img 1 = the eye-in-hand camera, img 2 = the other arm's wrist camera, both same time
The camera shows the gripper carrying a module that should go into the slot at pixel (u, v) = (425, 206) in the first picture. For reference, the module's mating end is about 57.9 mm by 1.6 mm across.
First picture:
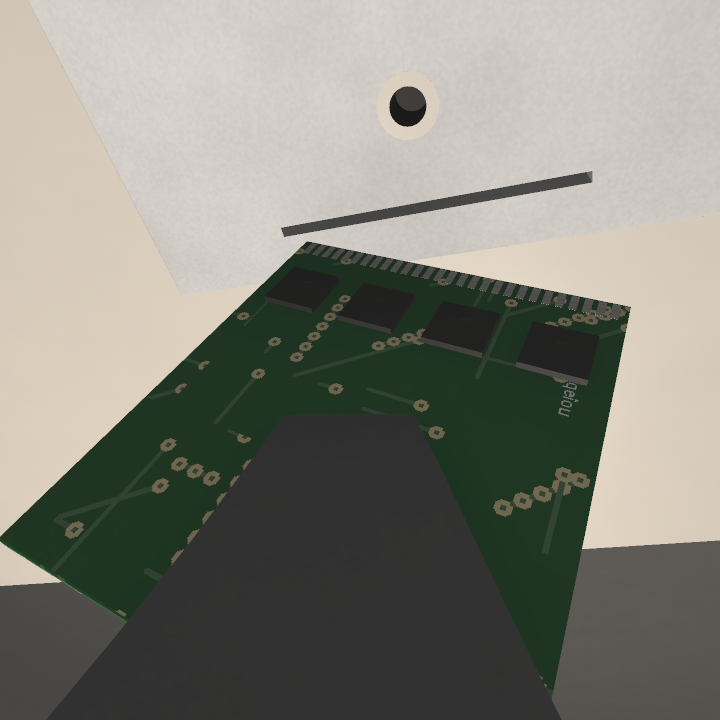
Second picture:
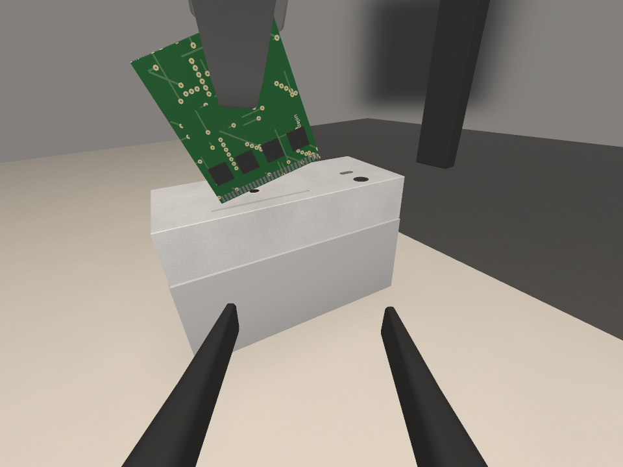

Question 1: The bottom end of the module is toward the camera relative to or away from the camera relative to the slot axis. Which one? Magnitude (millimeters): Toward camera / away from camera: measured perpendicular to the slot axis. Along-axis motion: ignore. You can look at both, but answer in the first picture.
away, 6.5 mm
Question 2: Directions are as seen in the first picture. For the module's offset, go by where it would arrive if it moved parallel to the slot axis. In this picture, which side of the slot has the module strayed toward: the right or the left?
It has strayed toward the right.
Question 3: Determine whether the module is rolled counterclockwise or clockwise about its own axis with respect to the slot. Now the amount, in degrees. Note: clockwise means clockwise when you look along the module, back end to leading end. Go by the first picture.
clockwise, 11°
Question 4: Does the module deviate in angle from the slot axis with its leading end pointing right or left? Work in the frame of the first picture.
right
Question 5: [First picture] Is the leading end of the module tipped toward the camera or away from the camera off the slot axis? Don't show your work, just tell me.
toward
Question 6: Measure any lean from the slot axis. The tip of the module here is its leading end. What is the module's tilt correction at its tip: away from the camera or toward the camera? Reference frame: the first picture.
The tip needs 6° away from the camera.
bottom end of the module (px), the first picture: [449, 273]
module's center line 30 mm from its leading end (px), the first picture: [375, 389]
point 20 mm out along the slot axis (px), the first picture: [419, 256]
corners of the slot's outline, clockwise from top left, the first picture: [282, 227], [589, 171], [589, 183], [286, 236]
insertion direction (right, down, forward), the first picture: [0.15, -0.62, 0.77]
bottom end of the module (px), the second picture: [271, 180]
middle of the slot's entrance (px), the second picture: [263, 200]
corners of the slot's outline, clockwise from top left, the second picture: [211, 210], [307, 190], [308, 191], [212, 211]
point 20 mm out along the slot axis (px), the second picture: [258, 165]
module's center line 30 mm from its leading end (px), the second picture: [245, 126]
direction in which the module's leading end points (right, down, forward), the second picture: [0.32, 0.73, 0.61]
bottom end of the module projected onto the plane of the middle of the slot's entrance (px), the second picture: [273, 203]
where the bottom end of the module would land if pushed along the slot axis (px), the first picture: [449, 239]
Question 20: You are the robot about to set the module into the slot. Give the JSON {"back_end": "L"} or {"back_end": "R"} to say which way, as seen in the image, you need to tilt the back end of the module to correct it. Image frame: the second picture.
{"back_end": "R"}
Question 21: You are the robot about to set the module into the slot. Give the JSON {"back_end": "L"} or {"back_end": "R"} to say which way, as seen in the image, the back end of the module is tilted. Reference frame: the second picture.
{"back_end": "L"}
